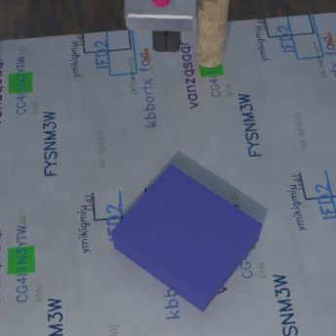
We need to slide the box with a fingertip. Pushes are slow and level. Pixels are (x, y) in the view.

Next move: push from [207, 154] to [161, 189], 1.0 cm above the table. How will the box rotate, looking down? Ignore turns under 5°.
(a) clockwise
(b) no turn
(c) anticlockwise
c
